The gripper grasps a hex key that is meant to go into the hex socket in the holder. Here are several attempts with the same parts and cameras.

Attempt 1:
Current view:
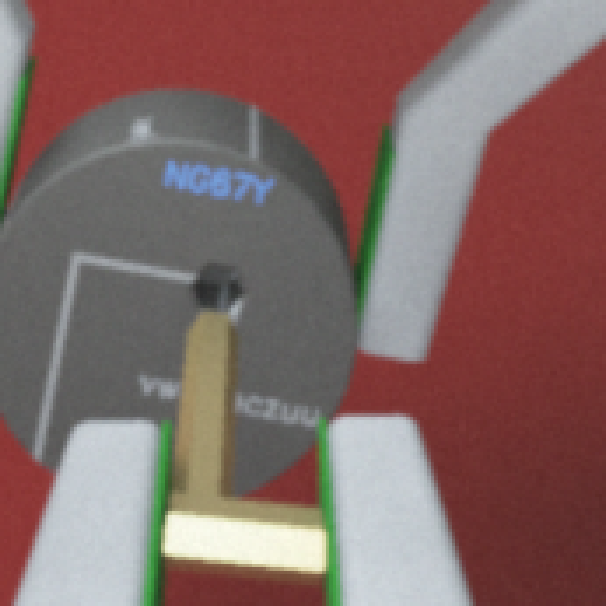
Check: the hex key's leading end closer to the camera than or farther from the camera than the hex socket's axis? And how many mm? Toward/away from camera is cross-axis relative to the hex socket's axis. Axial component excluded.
1.5 mm farther
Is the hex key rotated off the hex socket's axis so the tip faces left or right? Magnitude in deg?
0°

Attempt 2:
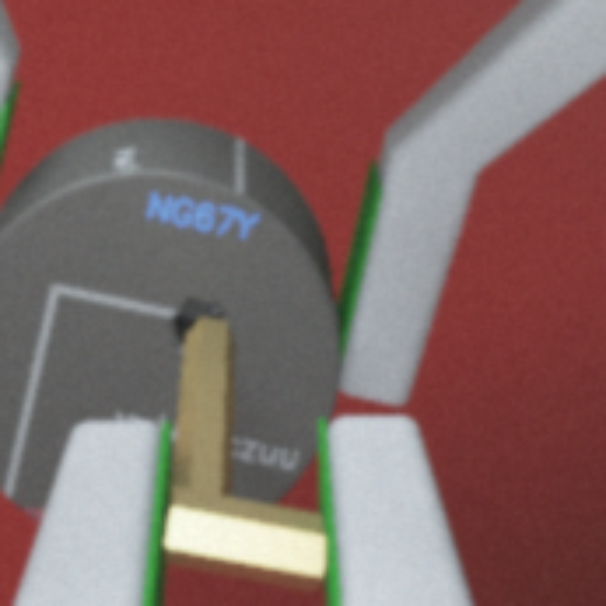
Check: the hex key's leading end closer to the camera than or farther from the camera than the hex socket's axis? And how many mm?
0.4 mm closer
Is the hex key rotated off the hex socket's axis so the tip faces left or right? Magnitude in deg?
0°

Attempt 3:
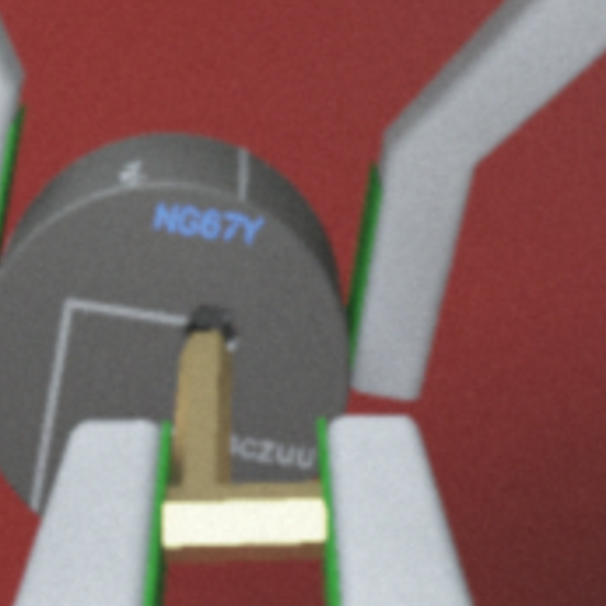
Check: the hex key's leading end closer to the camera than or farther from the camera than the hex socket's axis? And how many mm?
1.6 mm closer
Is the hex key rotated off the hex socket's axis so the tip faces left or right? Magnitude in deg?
0°
